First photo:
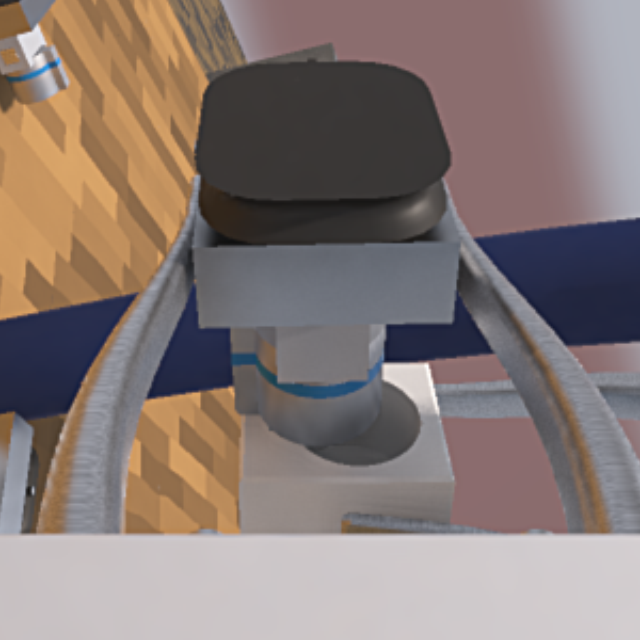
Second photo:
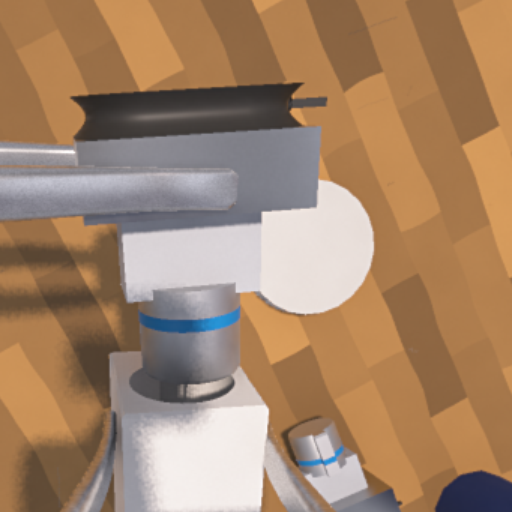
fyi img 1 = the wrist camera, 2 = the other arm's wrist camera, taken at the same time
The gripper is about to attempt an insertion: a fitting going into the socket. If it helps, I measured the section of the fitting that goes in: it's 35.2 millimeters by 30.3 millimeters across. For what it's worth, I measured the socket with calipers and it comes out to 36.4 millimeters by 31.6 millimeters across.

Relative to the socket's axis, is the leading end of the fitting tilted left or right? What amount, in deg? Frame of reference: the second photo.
Right, 2.9 degrees
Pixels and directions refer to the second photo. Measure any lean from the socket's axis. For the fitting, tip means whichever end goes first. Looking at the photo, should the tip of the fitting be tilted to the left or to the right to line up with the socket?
To the left.
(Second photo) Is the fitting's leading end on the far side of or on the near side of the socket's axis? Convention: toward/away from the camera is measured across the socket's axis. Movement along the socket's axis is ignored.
Far side
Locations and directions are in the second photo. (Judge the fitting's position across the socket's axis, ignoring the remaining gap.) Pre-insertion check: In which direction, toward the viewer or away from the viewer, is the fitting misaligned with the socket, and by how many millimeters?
Away from the viewer, 9 mm
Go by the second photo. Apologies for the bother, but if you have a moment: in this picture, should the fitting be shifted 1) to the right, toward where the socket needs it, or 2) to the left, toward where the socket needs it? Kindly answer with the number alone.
2
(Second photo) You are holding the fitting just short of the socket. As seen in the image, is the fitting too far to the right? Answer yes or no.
Yes
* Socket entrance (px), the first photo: (354, 417)
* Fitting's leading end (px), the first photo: (318, 401)
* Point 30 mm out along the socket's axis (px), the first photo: (360, 316)
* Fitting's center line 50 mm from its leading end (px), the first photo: (318, 232)
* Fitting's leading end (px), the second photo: (191, 366)
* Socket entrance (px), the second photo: (181, 380)
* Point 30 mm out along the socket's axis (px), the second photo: (183, 281)
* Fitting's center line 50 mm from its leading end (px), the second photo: (185, 198)
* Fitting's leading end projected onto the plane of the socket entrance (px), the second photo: (190, 369)
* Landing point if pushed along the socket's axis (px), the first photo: (318, 404)
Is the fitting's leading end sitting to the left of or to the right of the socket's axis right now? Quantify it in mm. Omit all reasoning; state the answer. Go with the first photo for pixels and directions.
Left, 9 mm
